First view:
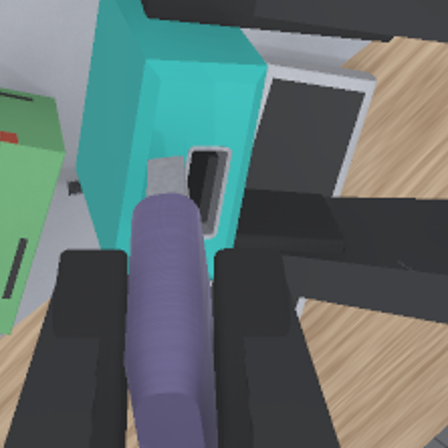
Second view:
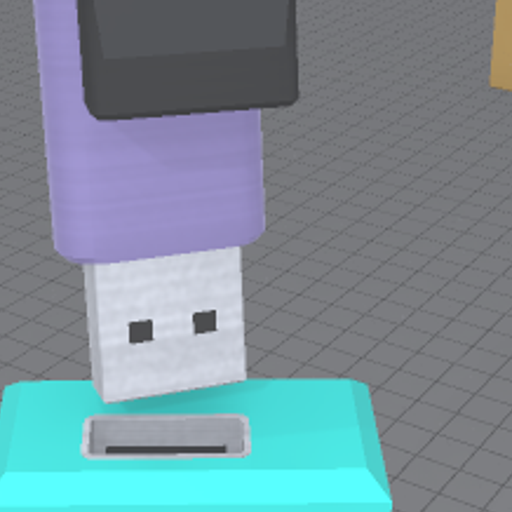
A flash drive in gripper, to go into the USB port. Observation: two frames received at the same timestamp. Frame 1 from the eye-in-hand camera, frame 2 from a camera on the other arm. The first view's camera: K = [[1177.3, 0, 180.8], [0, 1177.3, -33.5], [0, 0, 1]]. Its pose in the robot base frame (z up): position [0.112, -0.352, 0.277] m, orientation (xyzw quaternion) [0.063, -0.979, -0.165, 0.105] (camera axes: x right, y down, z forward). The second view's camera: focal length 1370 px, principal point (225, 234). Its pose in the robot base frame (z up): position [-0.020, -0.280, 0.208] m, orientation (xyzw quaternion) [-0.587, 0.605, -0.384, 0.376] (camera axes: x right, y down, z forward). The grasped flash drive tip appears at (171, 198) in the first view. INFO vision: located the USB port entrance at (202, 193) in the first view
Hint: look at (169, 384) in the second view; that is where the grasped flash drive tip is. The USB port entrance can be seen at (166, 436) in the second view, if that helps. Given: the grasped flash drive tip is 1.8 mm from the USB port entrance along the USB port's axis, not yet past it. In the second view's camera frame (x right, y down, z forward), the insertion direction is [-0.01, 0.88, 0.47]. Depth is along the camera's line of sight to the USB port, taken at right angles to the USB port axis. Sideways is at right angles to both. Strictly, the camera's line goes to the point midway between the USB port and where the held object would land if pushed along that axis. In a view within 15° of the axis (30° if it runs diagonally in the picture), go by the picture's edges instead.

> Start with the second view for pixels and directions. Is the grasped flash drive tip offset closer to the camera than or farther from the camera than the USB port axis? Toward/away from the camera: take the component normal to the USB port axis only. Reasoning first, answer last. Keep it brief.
The second view: leading end at (169, 384), USB port at (166, 436)
The first view: leading end at (171, 198), USB port at (202, 193)
Let g be the gap along the axis, d the offset away from the second view's camera, and s the offset to the right in the second view
s ≈ 0.3 mm
In the second view it looks 4.2 mm out along the axis: 0.81 g + 0.59 d = 4.2
In the first view it looks -3.8 mm across the axis (right is positive): -0.85 d + 0.52 s = -3.8
Solving: g = 1.8 mm, d = 4.7 mm
Answer: farther
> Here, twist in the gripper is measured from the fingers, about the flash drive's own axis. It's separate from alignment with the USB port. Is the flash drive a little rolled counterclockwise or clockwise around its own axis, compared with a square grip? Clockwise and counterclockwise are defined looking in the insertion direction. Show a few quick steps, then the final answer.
Across its leading end, its midline runs from (98, 396) to (238, 373)
Square in the fingers, that would run from (96, 392) to (241, 376)
So it's rolled about 7° counterclockwise
Answer: counterclockwise
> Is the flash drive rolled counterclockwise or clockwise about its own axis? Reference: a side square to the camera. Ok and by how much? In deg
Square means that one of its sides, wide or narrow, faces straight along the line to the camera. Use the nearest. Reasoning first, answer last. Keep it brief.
Across its leading end, its midline runs from (98, 396) to (238, 373)
Square to the camera, that would run from (96, 389) to (242, 379)
So it's rolled about 14° counterclockwise
Answer: 14° counterclockwise
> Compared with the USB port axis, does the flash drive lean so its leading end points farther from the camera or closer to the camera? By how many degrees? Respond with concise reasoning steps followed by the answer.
If it were straight, the flash drive would be seen about 56° from end-on
It's seen about 69° from end-on
Its tail end leans 69 - 56 = 13° farther from the camera, so its leading end points closer to the camera
Answer: 13° closer
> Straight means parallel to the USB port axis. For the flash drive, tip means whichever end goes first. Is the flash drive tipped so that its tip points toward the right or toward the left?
Its tip points toward the right.
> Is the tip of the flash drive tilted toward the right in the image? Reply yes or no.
yes
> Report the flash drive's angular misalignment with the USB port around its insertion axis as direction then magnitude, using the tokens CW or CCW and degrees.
CCW 17
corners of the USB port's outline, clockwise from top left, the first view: (192, 149), (228, 150), (212, 235), (177, 234)
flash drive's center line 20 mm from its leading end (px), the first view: (171, 295)
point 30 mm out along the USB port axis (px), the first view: (274, 337)
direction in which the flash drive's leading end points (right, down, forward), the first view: [-0.01, -0.35, 0.94]
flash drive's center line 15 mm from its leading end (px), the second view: (158, 207)
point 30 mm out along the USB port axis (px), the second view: (161, 84)
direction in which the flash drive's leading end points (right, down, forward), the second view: [0.05, 0.96, 0.26]
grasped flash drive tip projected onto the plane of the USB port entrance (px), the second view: (169, 402)
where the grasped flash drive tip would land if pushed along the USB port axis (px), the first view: (168, 190)
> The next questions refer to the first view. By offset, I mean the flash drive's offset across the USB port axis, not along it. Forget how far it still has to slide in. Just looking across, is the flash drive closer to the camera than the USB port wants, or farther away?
closer
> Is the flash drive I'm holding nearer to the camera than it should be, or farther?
It's nearer than it should be.
